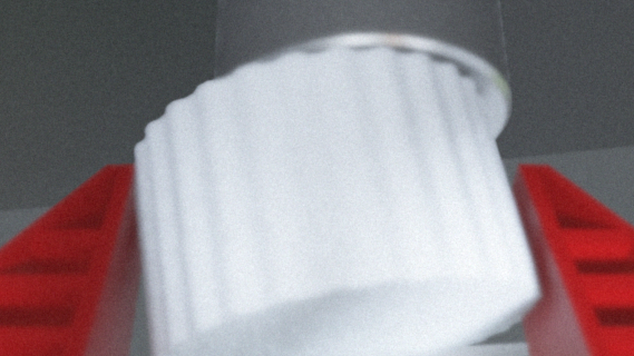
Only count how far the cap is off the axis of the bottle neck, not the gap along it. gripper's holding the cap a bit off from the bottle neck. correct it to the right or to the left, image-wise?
to the right
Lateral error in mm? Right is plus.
-6 mm
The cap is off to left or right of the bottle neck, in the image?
Left
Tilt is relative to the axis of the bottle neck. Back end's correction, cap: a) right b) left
b
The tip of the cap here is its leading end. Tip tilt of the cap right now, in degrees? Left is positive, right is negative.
+10°
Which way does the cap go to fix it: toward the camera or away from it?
Away from the camera, 1 mm.
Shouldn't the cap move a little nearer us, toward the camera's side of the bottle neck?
No
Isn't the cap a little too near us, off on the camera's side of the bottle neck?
Yes
